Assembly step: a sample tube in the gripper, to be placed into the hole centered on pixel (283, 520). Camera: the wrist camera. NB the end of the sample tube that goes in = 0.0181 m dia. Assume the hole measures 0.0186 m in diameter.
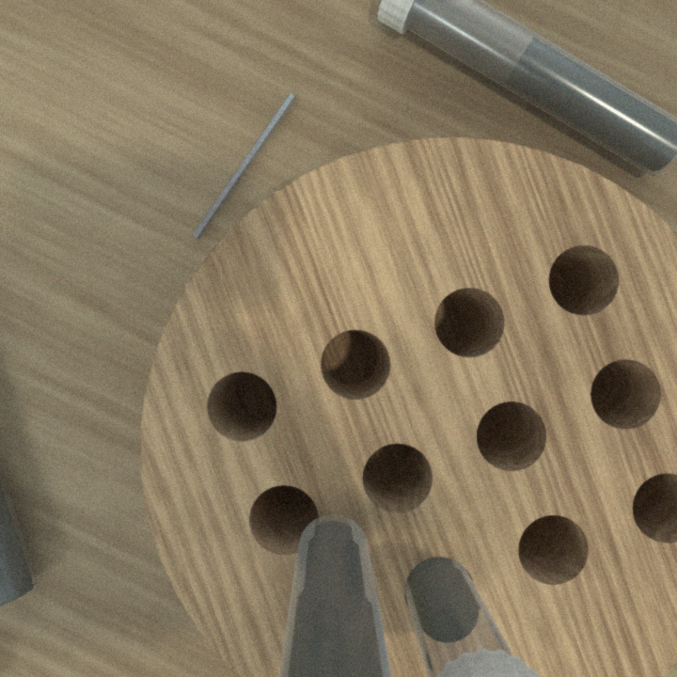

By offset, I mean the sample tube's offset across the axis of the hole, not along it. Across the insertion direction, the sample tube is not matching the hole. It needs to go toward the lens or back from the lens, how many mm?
Toward the lens, 4.2 mm.

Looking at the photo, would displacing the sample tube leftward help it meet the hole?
Yes

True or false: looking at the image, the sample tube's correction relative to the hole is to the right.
False

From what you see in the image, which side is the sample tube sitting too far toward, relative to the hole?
The right
